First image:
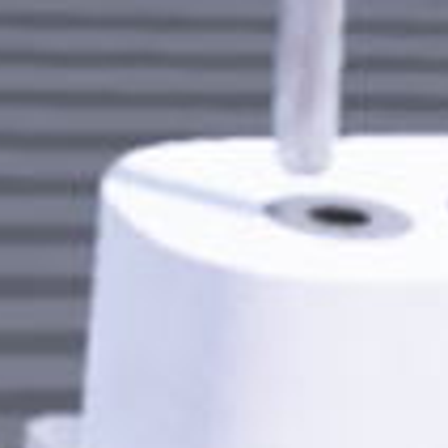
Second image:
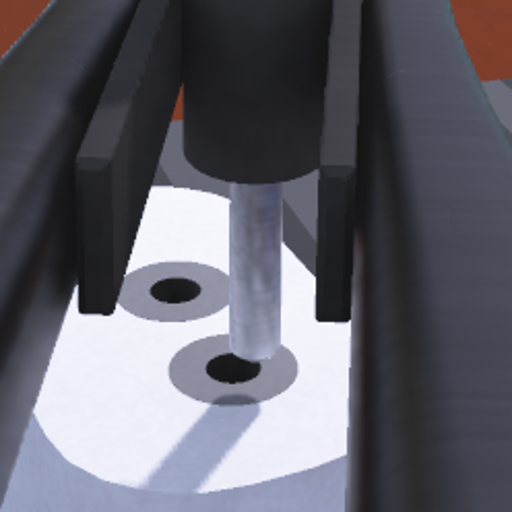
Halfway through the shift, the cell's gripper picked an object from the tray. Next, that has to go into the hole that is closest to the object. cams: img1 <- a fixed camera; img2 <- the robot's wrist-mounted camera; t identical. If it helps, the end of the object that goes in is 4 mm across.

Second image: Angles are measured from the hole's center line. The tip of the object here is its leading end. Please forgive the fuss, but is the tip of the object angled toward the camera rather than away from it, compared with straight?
No
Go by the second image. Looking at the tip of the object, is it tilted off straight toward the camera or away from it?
Away
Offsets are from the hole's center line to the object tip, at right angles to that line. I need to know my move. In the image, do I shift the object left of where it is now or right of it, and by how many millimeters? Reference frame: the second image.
Left of it, 1.7 mm
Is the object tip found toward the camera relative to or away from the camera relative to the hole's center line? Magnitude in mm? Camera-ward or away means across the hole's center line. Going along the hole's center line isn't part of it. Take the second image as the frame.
2.7 mm toward
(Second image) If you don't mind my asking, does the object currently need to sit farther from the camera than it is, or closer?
farther
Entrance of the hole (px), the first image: (339, 217)
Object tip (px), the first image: (303, 171)
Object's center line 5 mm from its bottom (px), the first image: (306, 93)
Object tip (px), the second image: (254, 351)
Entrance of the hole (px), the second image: (233, 368)
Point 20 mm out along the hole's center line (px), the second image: (236, 139)
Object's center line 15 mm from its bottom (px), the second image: (256, 182)
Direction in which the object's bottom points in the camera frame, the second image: [-0.04, 0.93, 0.36]
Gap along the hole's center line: 3.2 mm
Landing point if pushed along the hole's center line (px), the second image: (254, 387)
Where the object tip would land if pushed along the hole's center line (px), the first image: (297, 220)
